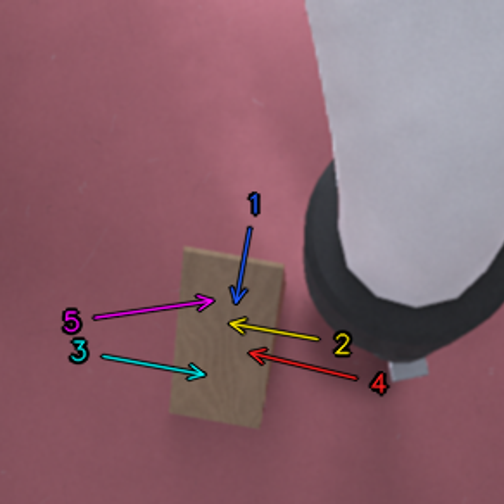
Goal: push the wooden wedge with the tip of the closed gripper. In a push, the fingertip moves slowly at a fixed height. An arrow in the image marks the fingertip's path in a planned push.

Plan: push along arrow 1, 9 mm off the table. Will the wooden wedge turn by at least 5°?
No

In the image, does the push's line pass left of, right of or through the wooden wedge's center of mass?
Through it

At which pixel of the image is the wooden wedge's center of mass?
[229, 322]

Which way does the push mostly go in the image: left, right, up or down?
down

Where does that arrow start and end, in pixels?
From [249, 228] to [236, 302]
